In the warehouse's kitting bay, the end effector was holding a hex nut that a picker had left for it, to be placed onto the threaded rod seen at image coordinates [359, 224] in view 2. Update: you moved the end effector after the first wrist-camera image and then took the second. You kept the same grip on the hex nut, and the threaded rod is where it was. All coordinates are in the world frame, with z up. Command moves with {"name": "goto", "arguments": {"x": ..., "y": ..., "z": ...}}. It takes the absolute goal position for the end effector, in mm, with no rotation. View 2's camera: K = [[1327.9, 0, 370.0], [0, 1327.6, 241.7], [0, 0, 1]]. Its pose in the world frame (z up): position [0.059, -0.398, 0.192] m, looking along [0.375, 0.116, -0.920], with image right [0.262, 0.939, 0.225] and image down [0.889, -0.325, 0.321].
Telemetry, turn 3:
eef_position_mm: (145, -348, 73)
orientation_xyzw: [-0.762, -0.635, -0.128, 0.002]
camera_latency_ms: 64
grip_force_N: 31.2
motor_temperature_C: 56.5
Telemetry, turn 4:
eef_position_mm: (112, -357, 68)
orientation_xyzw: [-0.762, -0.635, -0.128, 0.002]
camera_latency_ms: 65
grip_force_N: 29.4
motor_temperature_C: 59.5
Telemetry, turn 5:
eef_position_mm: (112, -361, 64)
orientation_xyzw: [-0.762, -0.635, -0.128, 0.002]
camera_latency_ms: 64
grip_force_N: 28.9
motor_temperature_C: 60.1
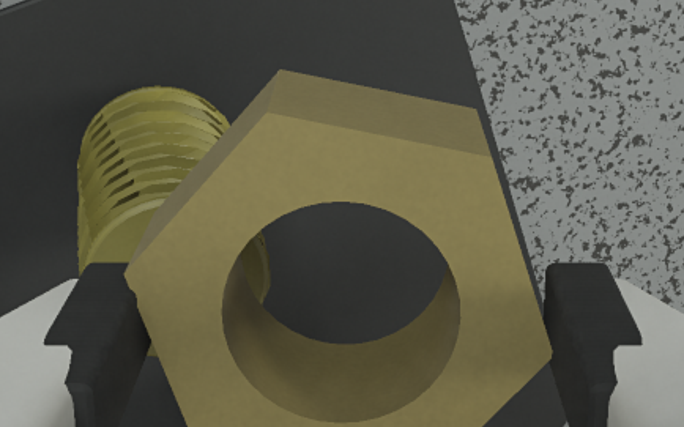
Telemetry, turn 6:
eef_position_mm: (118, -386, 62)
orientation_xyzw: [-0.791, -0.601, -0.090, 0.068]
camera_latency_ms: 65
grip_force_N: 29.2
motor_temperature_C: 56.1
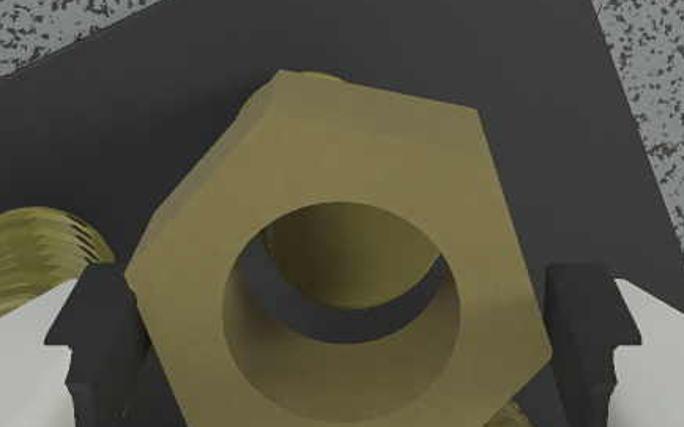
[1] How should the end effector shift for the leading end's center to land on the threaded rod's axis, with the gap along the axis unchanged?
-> {"name": "goto", "arguments": {"x": 120, "y": -382, "z": 62}}

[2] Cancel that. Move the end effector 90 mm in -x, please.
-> {"name": "goto", "arguments": {"x": 28, "y": -386, "z": 62}}
